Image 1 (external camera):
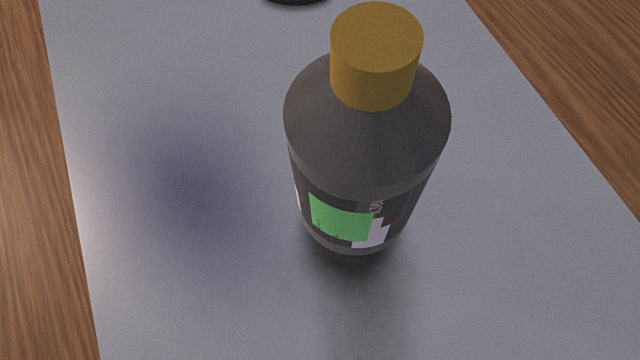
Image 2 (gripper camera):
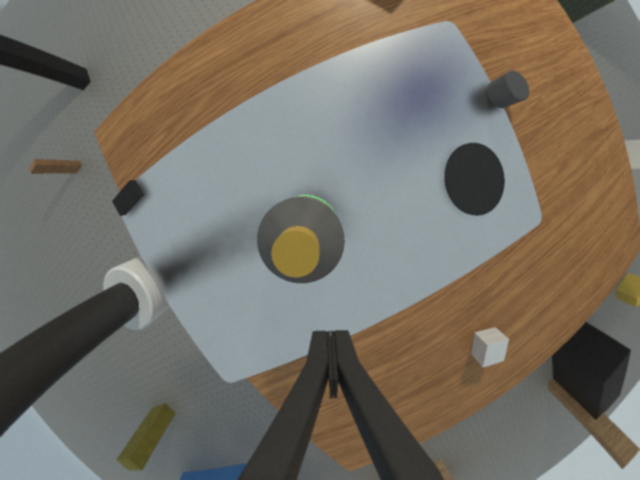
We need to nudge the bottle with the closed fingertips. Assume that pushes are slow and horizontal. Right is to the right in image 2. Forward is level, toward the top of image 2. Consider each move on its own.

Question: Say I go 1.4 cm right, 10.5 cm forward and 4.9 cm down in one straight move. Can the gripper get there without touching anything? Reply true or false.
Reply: true

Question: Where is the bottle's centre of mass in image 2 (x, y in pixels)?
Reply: (303, 233)

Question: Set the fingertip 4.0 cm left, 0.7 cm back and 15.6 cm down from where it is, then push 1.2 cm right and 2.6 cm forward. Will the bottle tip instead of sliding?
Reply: No

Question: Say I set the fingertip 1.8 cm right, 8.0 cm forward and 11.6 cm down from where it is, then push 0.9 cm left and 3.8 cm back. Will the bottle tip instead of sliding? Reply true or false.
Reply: false

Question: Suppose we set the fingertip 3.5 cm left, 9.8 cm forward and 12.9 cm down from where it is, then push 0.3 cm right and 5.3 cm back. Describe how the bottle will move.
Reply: It slides along, and stays upright.

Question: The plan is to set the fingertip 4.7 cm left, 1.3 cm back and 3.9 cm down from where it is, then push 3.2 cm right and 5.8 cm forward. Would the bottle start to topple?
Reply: Yes

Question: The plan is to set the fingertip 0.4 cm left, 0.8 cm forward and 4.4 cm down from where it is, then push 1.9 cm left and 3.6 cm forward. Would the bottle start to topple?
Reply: Yes

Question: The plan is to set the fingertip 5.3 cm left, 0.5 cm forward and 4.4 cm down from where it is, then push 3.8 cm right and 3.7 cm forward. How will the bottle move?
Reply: It starts to tip over.

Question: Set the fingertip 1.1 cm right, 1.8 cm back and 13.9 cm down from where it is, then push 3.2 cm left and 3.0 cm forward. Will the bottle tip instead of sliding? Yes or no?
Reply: No
